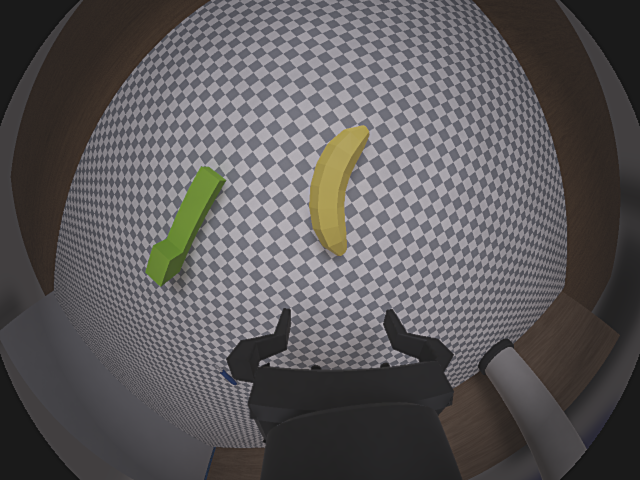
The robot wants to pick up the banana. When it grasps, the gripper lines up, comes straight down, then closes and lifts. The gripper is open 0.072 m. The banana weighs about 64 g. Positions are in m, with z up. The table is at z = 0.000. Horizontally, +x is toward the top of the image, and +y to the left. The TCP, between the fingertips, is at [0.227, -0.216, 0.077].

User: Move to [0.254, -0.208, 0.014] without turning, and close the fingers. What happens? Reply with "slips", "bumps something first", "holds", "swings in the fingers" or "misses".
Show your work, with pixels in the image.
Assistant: Open fingertips: [288, 254] and [362, 256]
Their height above the table: 0.014 m
Way in: clear.
The fingers overlap it by 0.004 m from their tips.
They meet a corner or a slope.
That's too steep for friction to hold.
Answer: slips
